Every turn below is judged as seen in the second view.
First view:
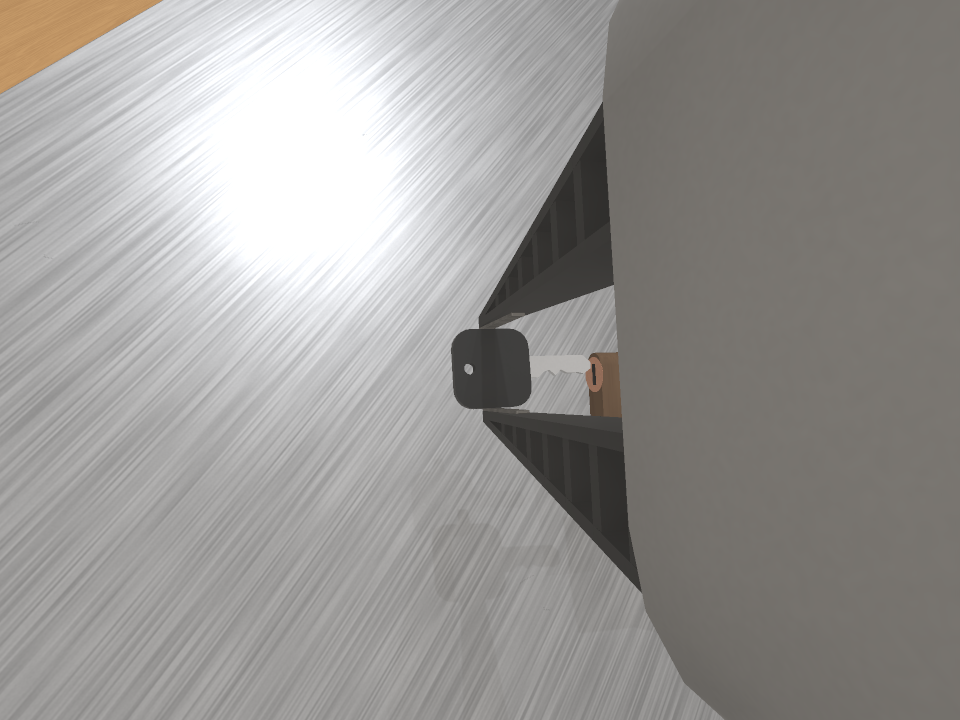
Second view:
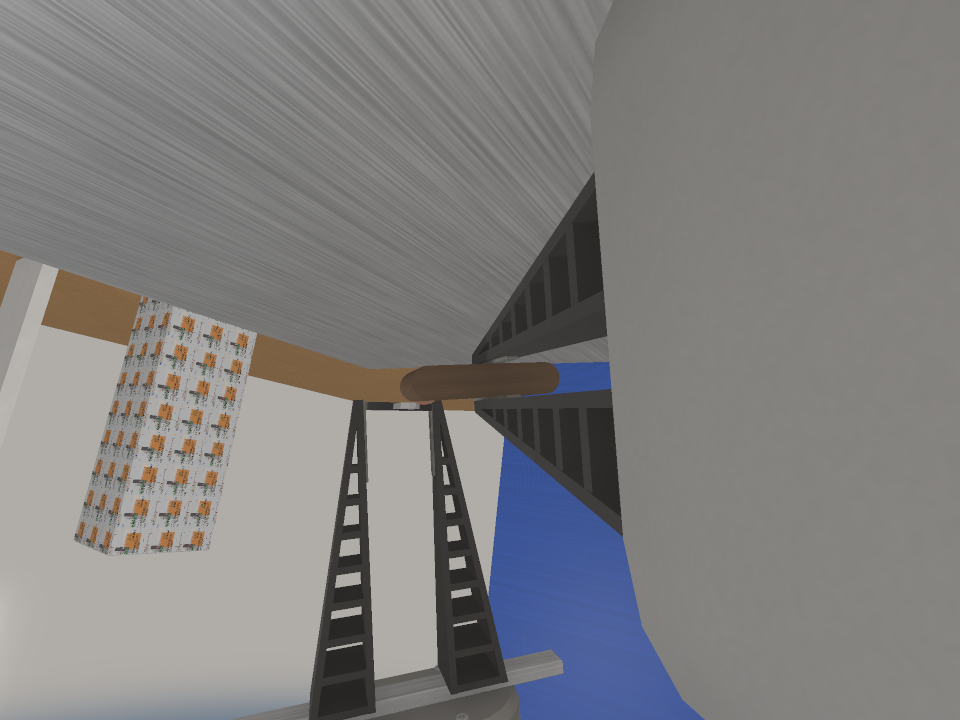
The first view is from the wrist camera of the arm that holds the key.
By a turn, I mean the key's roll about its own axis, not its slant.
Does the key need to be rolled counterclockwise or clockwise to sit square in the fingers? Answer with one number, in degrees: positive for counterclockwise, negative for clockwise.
4
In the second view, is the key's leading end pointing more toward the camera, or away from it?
toward
